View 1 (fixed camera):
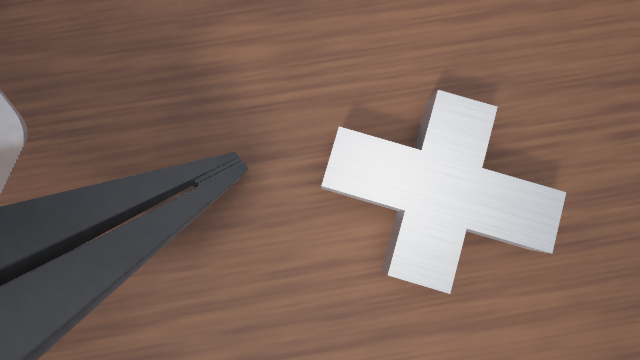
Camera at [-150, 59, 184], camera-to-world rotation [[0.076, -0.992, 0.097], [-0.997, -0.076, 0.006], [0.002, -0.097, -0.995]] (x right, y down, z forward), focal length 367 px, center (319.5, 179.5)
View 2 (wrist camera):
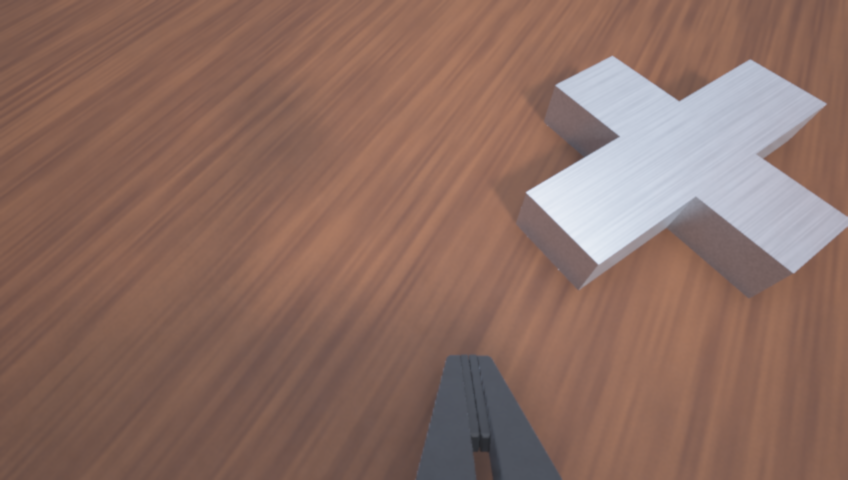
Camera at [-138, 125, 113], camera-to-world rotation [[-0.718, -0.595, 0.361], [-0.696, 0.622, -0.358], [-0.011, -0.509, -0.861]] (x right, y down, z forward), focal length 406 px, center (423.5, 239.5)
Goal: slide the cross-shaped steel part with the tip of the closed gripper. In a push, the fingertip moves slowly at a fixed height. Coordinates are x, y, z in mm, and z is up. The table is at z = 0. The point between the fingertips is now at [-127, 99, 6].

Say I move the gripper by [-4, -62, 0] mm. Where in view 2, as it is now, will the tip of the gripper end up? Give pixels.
[609, 225]

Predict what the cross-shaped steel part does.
It slides along with almost no turn.
